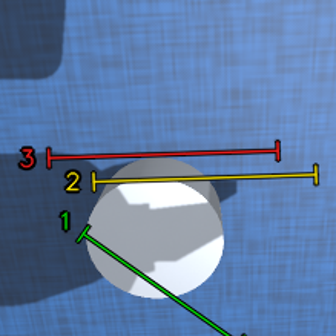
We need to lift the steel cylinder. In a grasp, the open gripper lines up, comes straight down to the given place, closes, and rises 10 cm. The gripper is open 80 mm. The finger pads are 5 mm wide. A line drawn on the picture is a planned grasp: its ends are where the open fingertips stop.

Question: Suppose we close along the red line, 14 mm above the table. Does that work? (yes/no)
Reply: no
